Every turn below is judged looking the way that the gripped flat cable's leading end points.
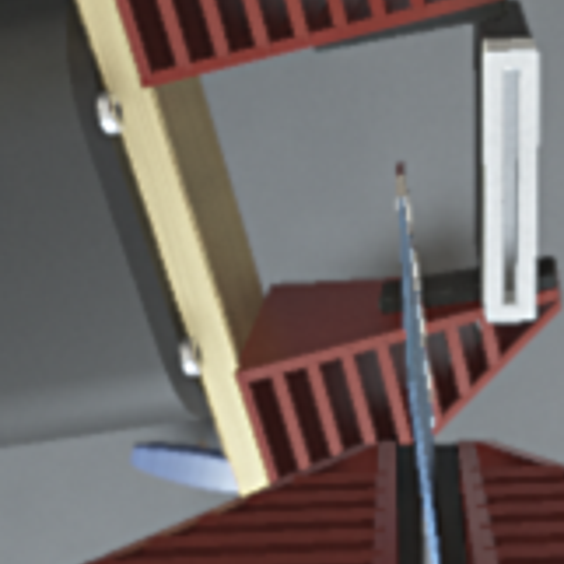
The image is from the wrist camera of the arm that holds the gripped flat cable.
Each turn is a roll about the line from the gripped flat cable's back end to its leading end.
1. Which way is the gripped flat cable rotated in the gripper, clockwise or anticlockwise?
Anticlockwise
